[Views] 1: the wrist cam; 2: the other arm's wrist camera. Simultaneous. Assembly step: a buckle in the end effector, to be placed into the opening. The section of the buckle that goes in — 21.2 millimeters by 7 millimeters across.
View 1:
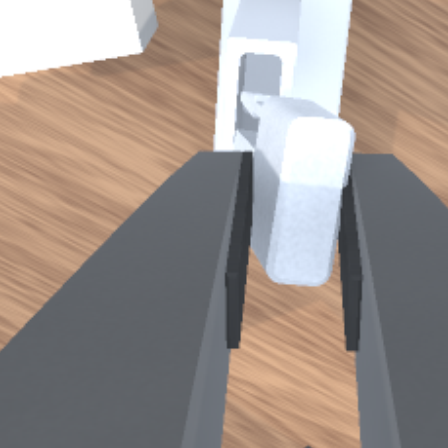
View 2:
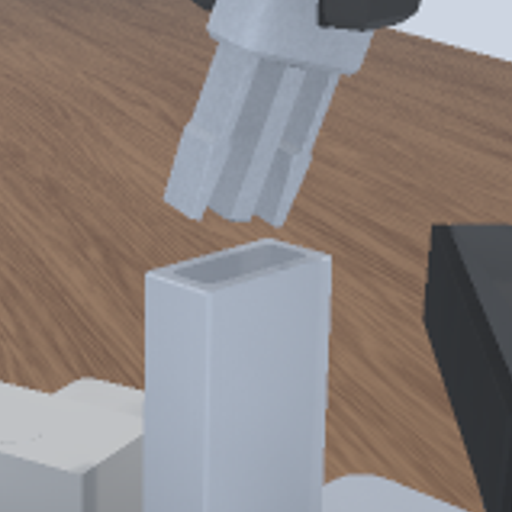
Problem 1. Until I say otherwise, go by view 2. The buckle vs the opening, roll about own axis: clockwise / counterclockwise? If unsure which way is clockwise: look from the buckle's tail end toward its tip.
clockwise

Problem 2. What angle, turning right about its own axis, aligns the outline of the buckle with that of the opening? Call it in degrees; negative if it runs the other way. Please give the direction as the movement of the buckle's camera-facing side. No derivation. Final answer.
5

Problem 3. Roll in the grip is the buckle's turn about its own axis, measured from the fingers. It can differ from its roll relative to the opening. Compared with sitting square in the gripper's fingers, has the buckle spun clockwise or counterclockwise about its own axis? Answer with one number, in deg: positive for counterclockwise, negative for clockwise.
-8

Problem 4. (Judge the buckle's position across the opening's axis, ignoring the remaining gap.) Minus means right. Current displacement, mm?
2.7 mm

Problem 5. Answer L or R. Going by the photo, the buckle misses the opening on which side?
L

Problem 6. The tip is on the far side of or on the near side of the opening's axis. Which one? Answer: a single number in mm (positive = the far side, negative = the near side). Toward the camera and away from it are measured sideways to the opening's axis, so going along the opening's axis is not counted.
-2.7

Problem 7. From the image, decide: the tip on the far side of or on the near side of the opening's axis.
near side
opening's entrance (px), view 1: (257, 107)
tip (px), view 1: (252, 141)
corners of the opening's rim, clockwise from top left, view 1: (240, 51), (283, 55), (273, 160), (232, 156)
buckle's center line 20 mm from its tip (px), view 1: (274, 164)
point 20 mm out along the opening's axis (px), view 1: (250, 146)
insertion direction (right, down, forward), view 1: [0.07, -0.37, 0.92]
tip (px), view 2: (223, 213)
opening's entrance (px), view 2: (240, 263)
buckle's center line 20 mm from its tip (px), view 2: (270, 87)
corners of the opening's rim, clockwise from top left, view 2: (168, 272), (269, 243), (310, 254), (209, 285)
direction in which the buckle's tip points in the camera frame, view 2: [-0.31, 0.91, 0.26]
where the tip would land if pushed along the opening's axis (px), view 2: (222, 268)
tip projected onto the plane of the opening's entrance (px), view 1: (254, 125)

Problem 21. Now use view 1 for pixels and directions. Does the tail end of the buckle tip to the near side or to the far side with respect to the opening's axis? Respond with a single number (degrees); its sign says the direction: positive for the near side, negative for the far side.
13

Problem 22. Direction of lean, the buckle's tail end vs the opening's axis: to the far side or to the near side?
near side
